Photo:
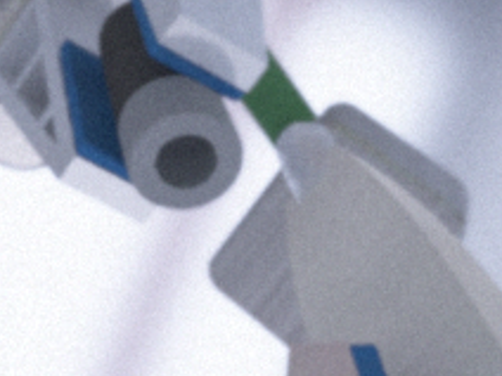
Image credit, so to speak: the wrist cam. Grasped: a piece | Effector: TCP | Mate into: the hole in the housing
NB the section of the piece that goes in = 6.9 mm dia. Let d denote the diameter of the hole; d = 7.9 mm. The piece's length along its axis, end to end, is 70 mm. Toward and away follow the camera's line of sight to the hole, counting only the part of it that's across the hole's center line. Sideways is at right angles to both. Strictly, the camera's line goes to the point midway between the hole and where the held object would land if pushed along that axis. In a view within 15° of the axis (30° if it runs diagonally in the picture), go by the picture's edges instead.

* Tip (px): (303, 147)
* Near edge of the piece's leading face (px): (293, 123)
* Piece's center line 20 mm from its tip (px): (356, 241)
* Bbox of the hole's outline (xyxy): [155, 135, 217, 188]
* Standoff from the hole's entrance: 5.1 mm
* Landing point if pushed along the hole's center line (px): (291, 125)
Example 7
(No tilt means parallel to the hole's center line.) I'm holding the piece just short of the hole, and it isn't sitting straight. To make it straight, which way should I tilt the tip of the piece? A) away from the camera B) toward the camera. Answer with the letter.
B
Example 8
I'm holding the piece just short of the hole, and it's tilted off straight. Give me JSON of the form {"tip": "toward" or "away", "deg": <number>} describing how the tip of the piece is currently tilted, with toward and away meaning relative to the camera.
{"tip": "away", "deg": 3.2}
